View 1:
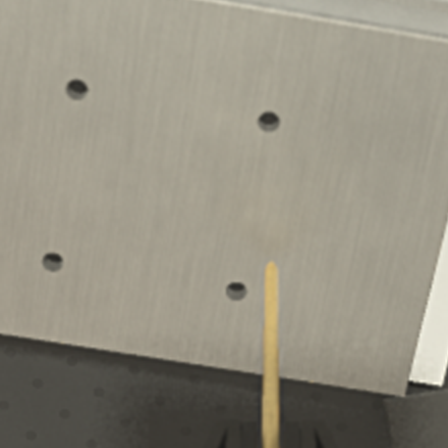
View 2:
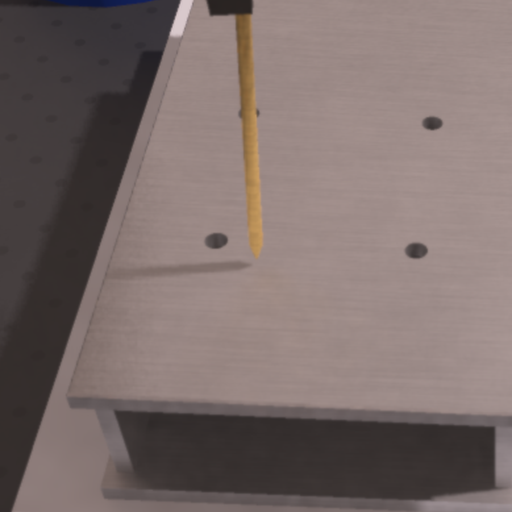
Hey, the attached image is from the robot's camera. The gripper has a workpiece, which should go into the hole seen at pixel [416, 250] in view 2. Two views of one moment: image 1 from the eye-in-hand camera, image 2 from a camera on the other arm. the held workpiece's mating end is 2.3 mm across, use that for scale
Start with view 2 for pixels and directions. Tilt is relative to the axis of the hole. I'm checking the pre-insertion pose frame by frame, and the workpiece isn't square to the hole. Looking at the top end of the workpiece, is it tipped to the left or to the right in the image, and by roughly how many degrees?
To the right, about 5°
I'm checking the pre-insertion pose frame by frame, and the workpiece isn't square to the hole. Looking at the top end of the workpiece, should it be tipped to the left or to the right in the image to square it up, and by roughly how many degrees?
To the left, about 5°
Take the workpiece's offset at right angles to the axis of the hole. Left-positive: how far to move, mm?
-26.9 mm
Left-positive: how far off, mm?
26.9 mm
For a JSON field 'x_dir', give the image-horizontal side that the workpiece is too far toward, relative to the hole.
left
